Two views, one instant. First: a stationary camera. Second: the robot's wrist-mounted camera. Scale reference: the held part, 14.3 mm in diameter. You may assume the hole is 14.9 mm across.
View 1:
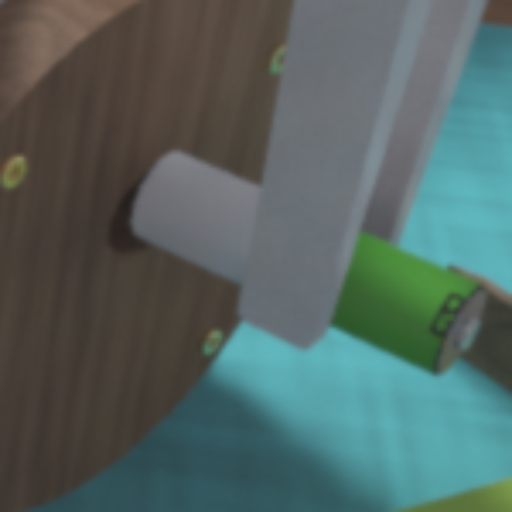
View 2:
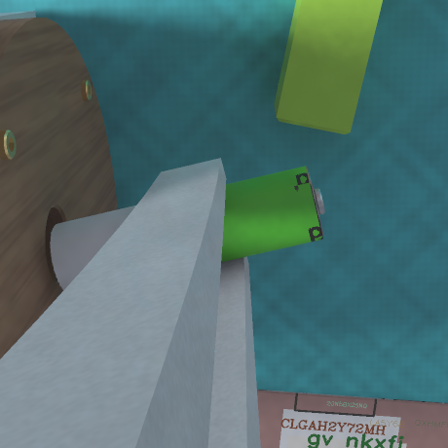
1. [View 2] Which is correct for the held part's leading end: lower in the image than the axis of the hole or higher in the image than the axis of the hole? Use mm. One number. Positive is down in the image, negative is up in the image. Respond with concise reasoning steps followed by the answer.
Leading end at (64, 259), hole at (58, 244)
Gap along the axis ≈ 2.5 mm
Pushed straight in, it lands at (51, 260)
Its miss has a component of 16.1 px down in the image
Scale that way ≈ 5.09 px/mm
Offset = 16.1 / 5.09 = 3.2 mm
=> 3.2
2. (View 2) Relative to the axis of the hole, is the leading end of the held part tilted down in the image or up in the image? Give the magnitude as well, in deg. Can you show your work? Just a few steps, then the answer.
Leading end at (64, 259)
50 mm back along its center line: (315, 202)
If it were straight, that would be at (321, 243)
The difference has a component of 40.9 px up in the image
At about 5.25 px/mm, that's 40.9 / 5.25 = 7.8 mm
Its tail end leans asin(7.8 / 50) = 9° that way, so its leading end points down in the image
=> down, 9 deg
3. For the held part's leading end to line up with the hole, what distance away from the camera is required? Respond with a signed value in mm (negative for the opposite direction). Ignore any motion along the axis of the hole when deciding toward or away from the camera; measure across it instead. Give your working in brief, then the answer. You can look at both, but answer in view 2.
View 2: leading end at (64, 259), hole at (58, 244)
View 1: leading end at (156, 193), hole at (143, 213)
Let g be the gap along the axis, d the offset away from view 2's camera, and s the offset downward in view 2
s ≈ 3.2 mm
In view 2 it looks 1.0 mm out along the axis: 0.96 g + 0.29 d = 1.0
In view 1 it looks -3.6 mm across the axis (down is positive): 0.96 d + 0.28 s = -3.6
Solving: g = 2.5 mm, d = -4.7 mm
=> 4.7
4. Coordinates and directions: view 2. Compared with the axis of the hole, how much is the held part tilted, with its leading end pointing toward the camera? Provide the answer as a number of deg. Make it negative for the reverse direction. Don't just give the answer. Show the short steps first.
If it were straight, the held part would be seen about 73° from end-on
It's seen about 70° from end-on
Its tail end leans 73 - 70 = 3° toward the camera, so its leading end points away from the camera
=> -3
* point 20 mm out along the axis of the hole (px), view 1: (243, 274)
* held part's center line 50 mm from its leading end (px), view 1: (462, 331)
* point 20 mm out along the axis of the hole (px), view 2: (157, 237)
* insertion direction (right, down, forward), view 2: [-1.00, 0.07, 0.02]
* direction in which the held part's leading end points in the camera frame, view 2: [-0.97, 0.23, 0.06]
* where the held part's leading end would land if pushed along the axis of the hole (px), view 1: (144, 186)
